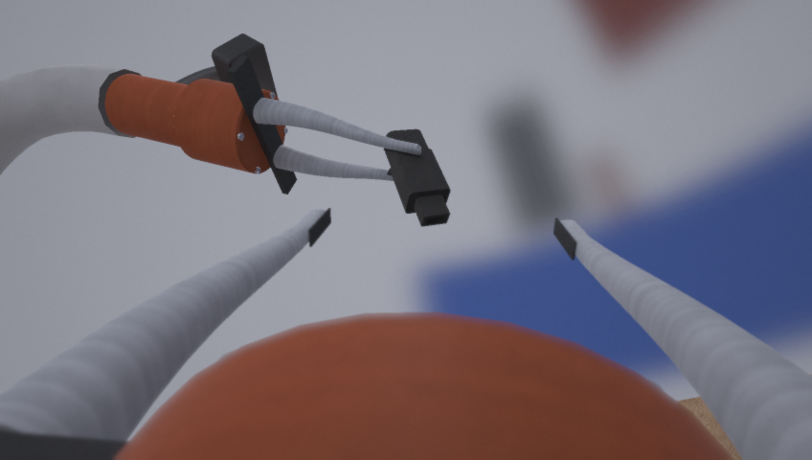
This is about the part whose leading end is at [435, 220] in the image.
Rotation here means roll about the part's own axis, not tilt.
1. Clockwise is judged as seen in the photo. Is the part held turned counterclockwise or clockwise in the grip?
Clockwise

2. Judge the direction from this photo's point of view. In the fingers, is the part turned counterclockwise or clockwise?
Clockwise

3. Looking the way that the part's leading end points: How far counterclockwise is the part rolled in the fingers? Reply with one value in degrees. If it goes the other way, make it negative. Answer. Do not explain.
13

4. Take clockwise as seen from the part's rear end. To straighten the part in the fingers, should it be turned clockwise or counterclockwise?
Clockwise
